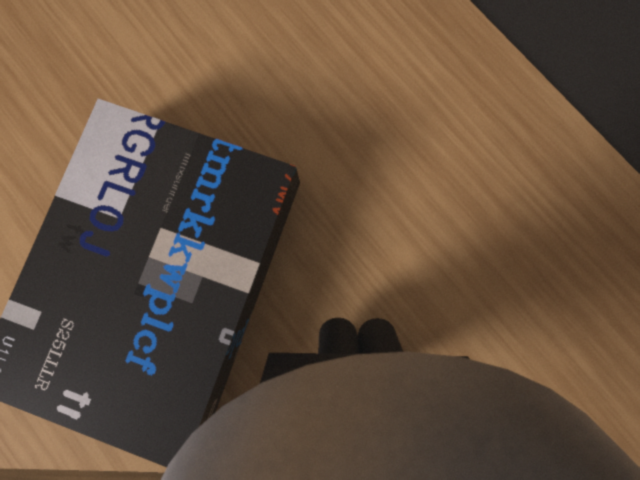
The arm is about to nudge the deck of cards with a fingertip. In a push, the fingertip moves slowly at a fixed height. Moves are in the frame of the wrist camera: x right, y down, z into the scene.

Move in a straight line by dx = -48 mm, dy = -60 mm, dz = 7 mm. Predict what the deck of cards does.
It slides, and turns counterclockwise by about 40° (seen from above).

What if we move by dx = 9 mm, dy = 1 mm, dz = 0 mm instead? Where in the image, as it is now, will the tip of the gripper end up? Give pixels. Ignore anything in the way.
(386, 347)

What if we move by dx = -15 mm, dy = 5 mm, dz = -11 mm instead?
(307, 377)

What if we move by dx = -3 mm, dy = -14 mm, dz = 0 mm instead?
(345, 299)

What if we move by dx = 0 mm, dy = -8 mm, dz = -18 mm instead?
(363, 335)
